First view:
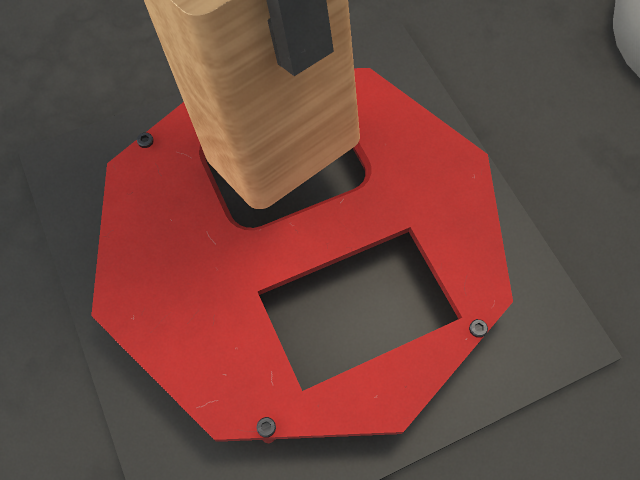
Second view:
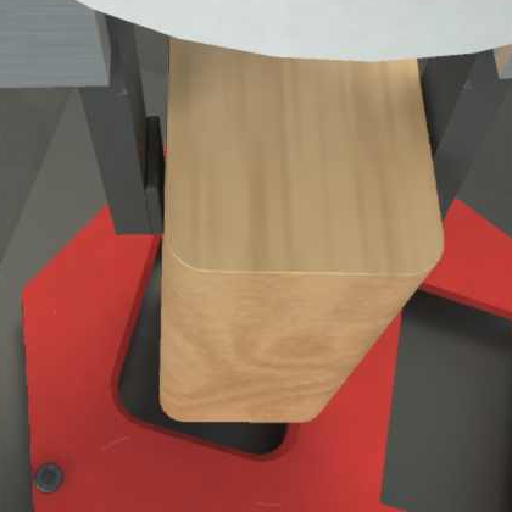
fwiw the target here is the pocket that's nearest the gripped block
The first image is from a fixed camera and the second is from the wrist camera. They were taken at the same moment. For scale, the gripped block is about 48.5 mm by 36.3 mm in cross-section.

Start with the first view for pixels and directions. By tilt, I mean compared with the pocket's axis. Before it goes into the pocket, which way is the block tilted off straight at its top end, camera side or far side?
Far side
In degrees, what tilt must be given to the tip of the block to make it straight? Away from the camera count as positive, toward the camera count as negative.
+7°
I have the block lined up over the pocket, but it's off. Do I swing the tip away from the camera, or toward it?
Away from the camera.
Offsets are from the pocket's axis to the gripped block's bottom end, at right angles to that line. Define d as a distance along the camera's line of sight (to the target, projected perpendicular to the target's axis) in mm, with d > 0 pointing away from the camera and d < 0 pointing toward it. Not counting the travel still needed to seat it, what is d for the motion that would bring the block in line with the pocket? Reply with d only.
1.3
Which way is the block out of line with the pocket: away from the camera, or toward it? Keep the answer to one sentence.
It is out of line toward the camera.
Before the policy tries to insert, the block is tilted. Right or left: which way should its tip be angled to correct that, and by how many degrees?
Left, 7 degrees
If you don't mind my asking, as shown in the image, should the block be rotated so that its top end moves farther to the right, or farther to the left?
Its top end should move 7° farther to the right.
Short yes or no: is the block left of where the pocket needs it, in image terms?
Yes
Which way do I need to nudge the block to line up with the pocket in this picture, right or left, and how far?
Right, 0.7 mm
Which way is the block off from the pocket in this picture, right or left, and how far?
Left, 0.7 mm
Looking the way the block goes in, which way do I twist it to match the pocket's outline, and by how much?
Clockwise, 14°
